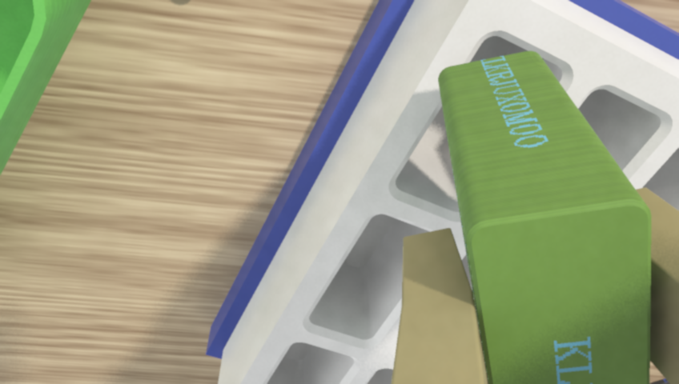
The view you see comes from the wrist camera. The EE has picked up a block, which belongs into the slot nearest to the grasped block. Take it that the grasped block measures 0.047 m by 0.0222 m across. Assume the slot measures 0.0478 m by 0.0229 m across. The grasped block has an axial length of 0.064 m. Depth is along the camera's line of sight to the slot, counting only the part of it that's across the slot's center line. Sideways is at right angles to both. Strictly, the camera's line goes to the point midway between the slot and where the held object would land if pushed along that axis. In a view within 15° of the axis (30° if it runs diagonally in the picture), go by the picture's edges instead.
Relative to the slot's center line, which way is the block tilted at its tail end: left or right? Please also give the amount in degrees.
left, 4°

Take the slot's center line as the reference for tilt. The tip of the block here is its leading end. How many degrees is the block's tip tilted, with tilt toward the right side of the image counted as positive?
4°

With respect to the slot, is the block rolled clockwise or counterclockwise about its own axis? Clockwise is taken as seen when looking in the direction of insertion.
counterclockwise

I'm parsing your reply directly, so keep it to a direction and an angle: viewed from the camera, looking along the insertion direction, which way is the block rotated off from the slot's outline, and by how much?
counterclockwise 39°

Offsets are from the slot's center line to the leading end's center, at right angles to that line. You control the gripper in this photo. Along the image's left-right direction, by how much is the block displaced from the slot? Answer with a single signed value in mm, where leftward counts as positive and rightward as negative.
-2.9 mm

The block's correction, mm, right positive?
-2.9 mm

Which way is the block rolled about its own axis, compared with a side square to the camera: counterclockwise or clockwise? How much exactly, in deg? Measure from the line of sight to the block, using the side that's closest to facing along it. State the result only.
clockwise, 10°

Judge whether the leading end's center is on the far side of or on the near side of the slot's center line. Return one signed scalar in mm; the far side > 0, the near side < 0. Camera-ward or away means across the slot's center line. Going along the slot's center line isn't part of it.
-1.6

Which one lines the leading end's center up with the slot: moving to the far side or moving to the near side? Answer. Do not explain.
far side

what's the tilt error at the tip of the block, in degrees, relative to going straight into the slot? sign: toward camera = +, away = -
-8°

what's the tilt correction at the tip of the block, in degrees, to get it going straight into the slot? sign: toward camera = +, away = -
+8°

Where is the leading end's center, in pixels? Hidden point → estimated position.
(499,155)

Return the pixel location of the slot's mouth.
(476,135)

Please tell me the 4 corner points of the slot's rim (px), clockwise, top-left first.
(491,34), (570,73), (463,219), (391,191)

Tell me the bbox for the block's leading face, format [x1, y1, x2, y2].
[438, 50, 552, 243]

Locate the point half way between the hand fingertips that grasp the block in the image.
(528,260)

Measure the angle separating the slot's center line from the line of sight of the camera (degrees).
32°

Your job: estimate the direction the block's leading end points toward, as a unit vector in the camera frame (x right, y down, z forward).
[0.08, -0.48, 0.87]

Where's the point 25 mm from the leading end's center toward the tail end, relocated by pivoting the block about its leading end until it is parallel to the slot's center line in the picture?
(531,219)

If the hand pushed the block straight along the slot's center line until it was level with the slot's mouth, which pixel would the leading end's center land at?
(484,125)

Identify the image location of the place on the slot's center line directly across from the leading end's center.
(490,165)

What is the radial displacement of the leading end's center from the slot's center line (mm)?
3.3 mm
